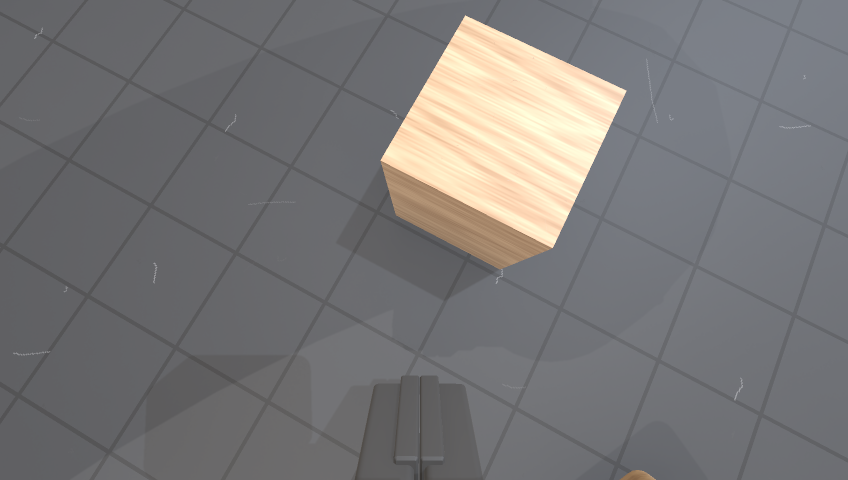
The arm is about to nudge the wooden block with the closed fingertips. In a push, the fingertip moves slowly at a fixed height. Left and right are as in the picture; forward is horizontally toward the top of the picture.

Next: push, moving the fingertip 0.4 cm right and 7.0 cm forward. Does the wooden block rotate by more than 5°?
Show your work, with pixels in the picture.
The push goes from (419, 397) to (434, 156).
In the picture, it goes mostly up.
The center of mass is at (485, 166).
The push's line passes left of the center of mass.
Pushing up, left of the center of mass, turns it clockwise.
Answer: Yes.

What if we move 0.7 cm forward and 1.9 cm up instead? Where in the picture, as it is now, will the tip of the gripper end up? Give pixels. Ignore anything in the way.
(419, 386)

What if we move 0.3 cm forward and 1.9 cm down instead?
(419, 370)
